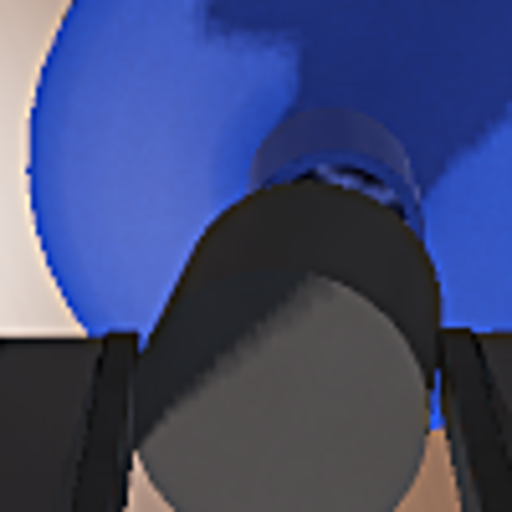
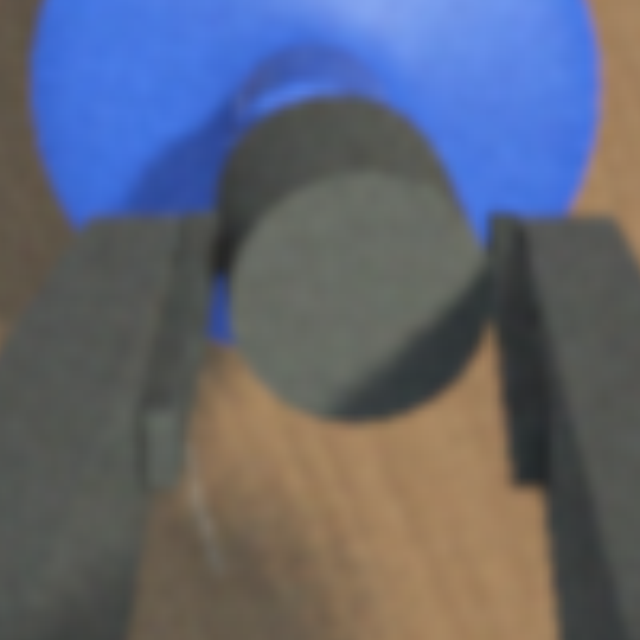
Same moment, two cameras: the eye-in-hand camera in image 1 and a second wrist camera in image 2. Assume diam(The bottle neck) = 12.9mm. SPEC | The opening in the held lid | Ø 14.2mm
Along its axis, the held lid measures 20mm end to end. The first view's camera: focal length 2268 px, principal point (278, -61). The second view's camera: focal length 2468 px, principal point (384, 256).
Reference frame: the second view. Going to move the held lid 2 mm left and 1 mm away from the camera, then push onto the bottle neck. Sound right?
No. Tilt the held lid's back end 7° left, pivoting on its leading end. Then make that move, and slide it straight on.
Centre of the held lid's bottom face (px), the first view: (311, 306)
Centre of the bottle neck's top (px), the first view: (335, 236)
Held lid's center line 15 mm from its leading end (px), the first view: (287, 386)
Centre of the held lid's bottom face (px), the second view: (332, 206)
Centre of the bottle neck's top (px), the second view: (309, 164)
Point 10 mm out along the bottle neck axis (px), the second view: (305, 204)
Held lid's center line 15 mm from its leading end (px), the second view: (354, 276)
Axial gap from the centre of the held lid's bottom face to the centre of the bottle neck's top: 13 mm
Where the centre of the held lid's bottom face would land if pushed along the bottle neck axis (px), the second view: (335, 154)
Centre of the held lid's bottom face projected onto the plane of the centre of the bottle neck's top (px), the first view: (307, 248)
